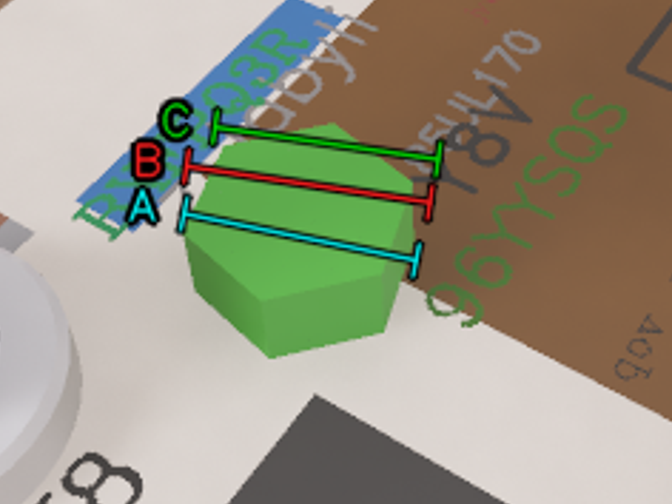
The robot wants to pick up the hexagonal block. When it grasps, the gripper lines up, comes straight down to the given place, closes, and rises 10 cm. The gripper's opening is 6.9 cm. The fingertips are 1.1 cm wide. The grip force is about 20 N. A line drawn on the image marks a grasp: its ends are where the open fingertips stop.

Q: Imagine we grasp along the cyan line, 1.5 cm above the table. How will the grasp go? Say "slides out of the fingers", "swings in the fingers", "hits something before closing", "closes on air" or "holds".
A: holds
